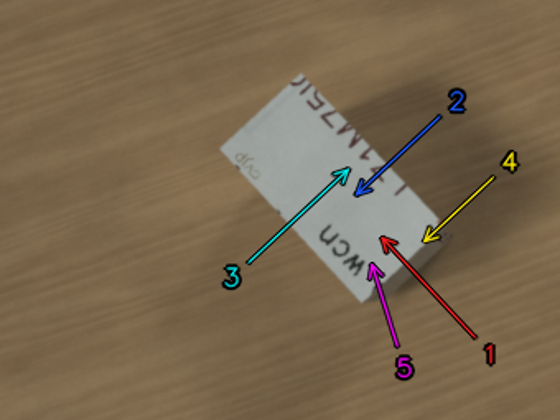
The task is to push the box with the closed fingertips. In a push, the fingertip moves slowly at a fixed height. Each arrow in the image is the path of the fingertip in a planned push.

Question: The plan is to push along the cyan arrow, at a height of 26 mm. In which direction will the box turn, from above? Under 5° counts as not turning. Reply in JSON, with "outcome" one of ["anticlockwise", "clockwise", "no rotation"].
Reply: {"outcome": "clockwise"}
